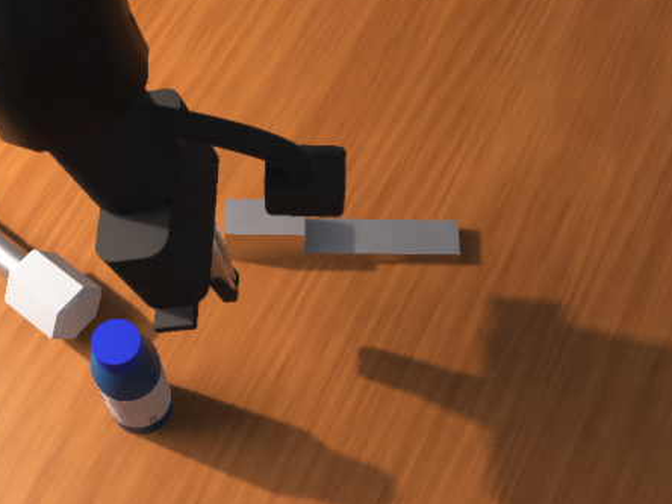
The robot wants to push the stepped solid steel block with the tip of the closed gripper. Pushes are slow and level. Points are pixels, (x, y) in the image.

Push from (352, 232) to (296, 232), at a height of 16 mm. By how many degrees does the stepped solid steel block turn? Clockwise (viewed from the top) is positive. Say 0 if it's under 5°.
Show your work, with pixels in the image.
In the image, it goes mostly left.
The center of mass is at (310, 234).
The push's line passes through the center of mass.
Pushing left, through the center of mass, slides it with almost no turn.
Answer: 0
